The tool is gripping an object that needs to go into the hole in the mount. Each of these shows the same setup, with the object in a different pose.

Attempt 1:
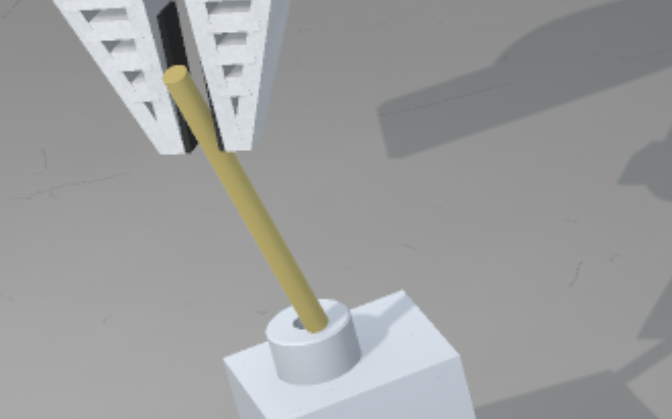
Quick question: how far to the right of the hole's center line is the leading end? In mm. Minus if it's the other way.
1.4
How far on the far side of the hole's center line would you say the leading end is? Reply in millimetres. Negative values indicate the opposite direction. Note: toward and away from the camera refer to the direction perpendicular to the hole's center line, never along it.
-3.2
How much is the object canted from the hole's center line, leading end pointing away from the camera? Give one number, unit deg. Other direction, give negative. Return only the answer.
14.1
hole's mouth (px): [307, 320]
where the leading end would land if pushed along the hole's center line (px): [318, 327]

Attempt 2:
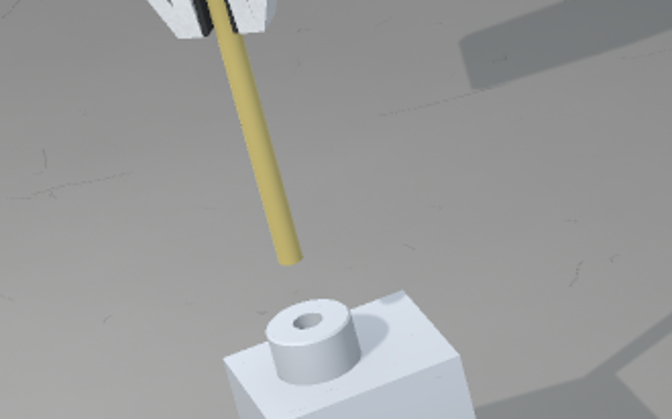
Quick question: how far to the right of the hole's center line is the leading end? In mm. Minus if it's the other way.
0.0
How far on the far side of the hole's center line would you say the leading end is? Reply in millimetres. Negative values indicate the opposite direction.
0.0
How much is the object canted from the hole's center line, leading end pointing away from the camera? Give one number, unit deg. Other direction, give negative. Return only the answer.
0.0
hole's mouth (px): [307, 320]
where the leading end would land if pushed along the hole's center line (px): [307, 320]

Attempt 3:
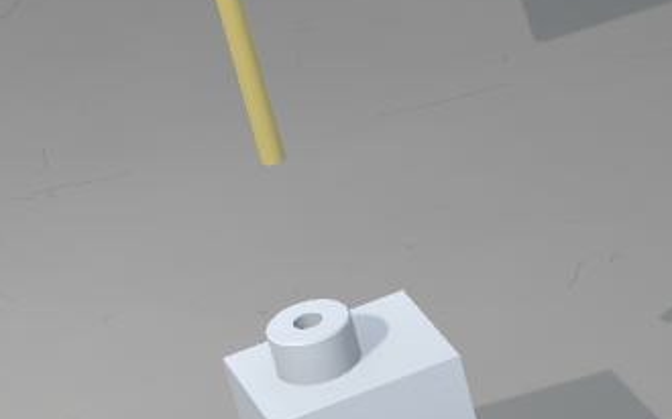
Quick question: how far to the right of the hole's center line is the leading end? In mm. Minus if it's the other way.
1.7
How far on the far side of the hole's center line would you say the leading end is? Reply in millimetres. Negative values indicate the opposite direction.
3.2
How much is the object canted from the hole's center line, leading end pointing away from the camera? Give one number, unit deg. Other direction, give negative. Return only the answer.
-0.1
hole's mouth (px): [307, 320]
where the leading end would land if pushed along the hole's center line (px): [315, 309]

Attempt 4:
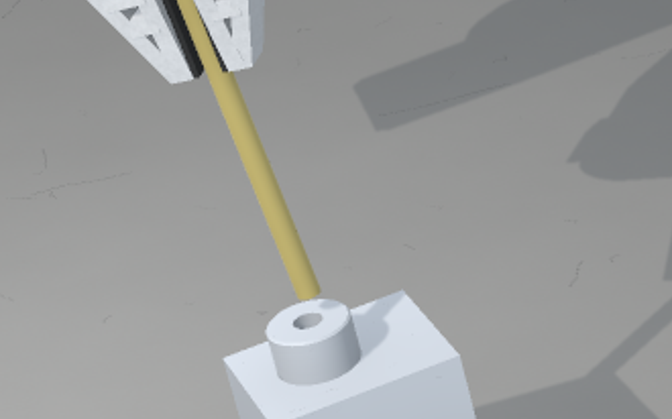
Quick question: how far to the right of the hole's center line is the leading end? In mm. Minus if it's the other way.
1.5
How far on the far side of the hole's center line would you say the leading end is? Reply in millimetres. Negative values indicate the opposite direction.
0.5
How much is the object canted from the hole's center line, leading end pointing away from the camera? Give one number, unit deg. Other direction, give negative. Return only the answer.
-3.2
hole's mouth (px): [307, 320]
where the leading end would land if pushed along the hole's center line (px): [315, 317]

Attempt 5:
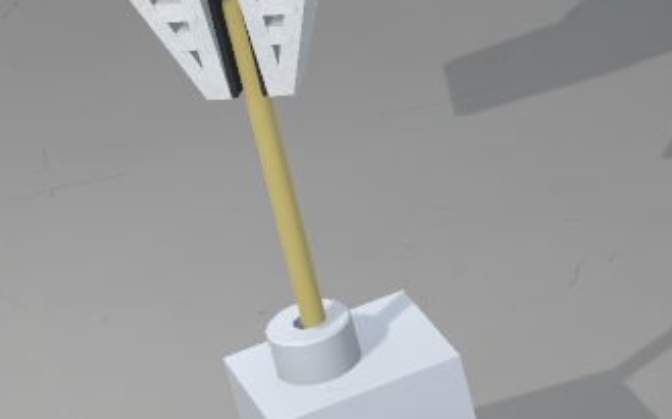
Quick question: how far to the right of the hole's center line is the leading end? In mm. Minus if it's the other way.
1.1
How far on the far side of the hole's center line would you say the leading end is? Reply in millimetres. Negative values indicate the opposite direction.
-2.7
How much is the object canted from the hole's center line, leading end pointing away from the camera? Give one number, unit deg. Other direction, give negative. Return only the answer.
0.4
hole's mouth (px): [307, 320]
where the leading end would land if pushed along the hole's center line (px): [315, 326]

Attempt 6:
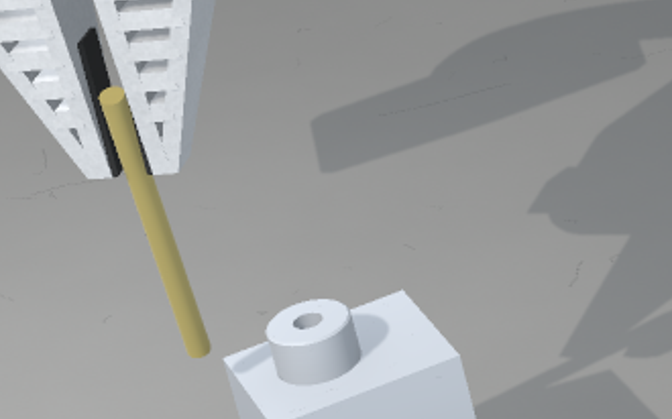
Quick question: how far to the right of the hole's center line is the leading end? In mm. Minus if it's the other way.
-18.6
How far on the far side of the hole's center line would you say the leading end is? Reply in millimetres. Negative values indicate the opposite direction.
-0.6
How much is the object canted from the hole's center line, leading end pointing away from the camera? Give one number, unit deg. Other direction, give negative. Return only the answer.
17.7
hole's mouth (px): [307, 320]
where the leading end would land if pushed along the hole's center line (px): [200, 352]
